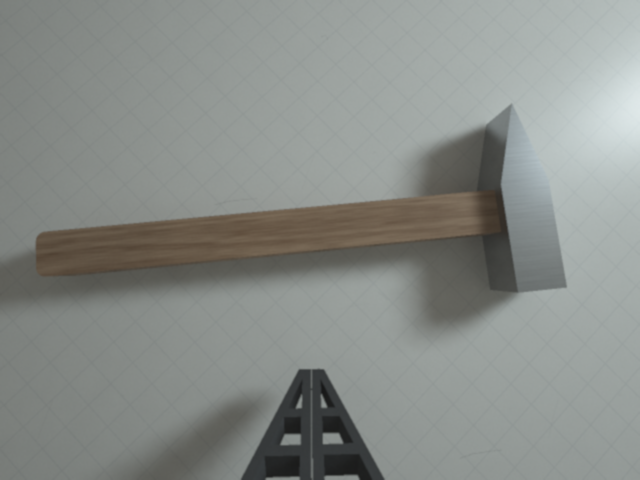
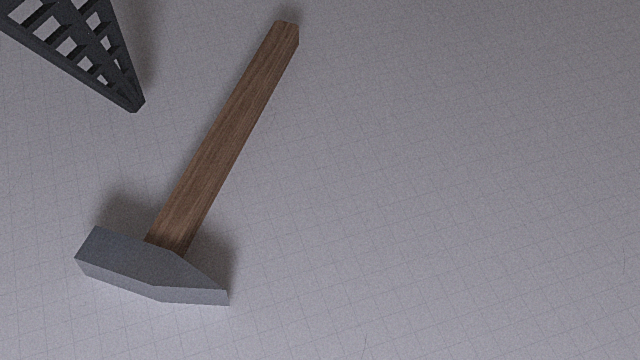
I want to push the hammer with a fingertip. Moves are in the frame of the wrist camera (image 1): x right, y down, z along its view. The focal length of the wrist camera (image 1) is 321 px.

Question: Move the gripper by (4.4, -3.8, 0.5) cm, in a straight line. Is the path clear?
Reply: Yes.

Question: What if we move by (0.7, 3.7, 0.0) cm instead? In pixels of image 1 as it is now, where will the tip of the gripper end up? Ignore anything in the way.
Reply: (327, 463)
